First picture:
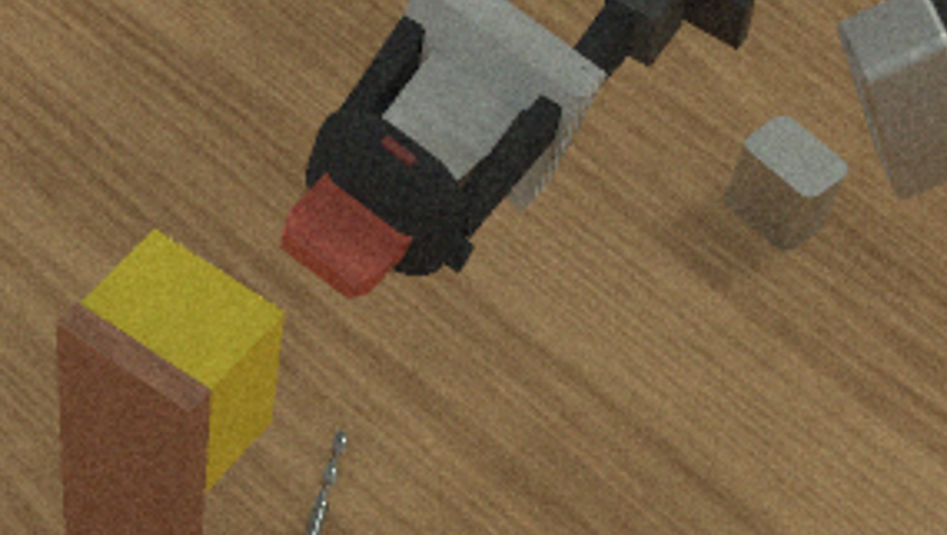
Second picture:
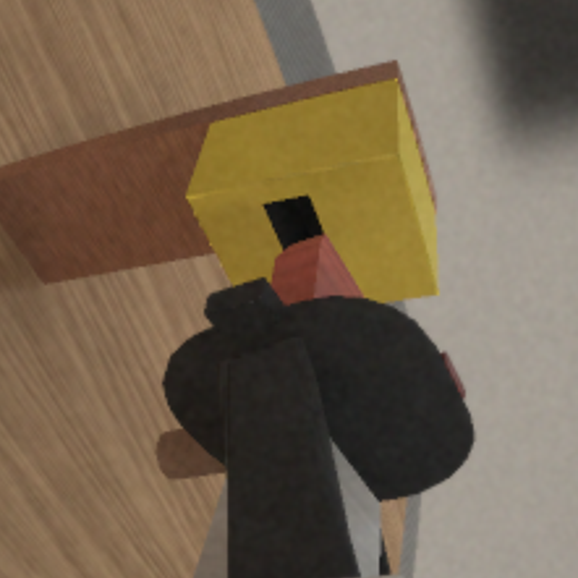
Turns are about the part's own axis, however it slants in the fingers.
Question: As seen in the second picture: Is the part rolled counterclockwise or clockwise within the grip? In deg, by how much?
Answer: counterclockwise, 9°
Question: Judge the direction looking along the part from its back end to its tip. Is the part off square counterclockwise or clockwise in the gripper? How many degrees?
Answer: counterclockwise, 9°
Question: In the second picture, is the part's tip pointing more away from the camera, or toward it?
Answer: away
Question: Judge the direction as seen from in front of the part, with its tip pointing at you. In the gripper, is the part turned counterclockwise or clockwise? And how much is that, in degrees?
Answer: clockwise, 9°
